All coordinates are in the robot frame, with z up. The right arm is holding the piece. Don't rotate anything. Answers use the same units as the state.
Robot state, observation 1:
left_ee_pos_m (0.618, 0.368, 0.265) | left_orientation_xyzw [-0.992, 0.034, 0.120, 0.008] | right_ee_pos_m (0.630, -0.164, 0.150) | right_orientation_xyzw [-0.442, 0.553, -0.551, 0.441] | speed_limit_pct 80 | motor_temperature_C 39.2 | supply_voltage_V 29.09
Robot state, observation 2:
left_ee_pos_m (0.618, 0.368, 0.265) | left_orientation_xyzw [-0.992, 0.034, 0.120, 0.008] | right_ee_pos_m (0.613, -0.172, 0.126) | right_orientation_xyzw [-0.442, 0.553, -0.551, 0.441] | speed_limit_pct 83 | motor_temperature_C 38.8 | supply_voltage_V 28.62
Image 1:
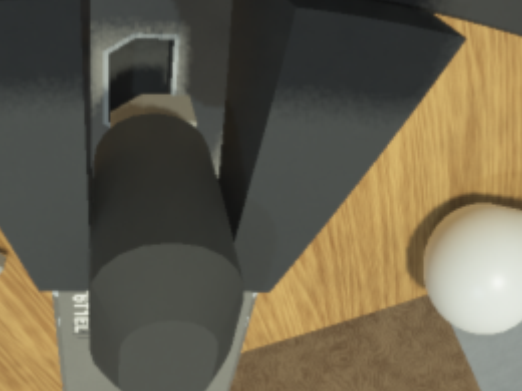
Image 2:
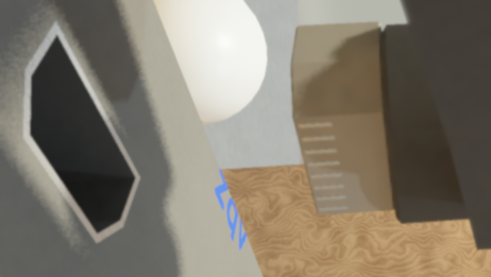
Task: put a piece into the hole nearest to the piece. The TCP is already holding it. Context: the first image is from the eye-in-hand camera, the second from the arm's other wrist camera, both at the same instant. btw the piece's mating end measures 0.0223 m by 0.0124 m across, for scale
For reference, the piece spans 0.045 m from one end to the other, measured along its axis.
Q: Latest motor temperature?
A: 38.8 C
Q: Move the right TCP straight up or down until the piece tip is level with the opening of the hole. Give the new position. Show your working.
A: Now at (0.613, -0.172, 0.126)
Move by (0.000, 0.000, -0.026)
x: 0.613 + 0.000 = 0.613
y: -0.172 + 0.000 = -0.172
z: 0.126 - 0.026 = 0.100
So: (0.613, -0.172, 0.100)
